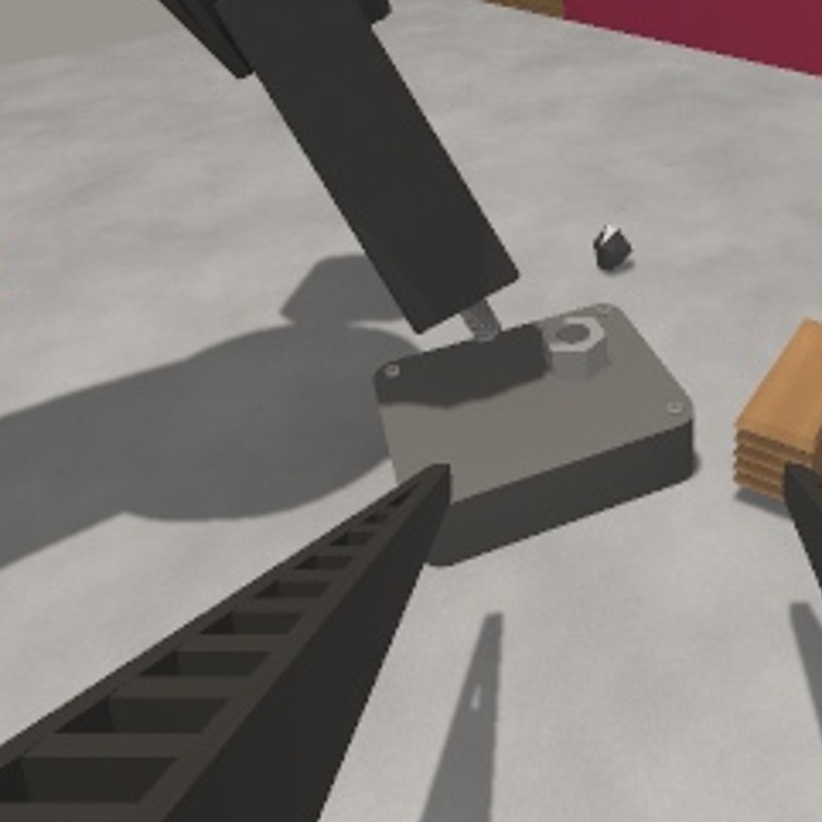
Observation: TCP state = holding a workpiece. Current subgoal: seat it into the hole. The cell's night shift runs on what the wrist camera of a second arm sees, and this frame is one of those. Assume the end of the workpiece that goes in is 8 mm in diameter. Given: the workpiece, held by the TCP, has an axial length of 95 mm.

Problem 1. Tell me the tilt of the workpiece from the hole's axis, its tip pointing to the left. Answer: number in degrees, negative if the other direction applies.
-17

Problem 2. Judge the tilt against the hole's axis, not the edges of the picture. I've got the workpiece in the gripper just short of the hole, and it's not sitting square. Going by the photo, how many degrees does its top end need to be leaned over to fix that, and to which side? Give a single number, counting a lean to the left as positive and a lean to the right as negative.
-17°

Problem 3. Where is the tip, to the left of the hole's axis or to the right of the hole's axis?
left

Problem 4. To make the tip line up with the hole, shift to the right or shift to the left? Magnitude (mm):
22.1 mm right

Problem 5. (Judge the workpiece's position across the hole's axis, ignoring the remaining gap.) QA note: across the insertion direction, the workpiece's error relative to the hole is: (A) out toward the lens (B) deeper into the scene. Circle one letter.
B
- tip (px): (488, 332)
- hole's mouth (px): (573, 333)
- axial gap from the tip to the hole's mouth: 1.2 mm
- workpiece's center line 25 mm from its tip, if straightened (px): (473, 251)
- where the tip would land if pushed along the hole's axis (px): (489, 336)
